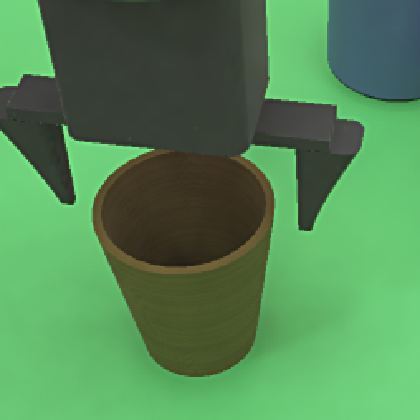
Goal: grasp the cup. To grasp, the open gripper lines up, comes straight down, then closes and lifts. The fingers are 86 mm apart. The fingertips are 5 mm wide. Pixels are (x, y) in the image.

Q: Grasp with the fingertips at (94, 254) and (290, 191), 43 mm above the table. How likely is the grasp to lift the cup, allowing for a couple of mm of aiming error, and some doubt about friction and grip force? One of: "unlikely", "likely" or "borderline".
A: borderline
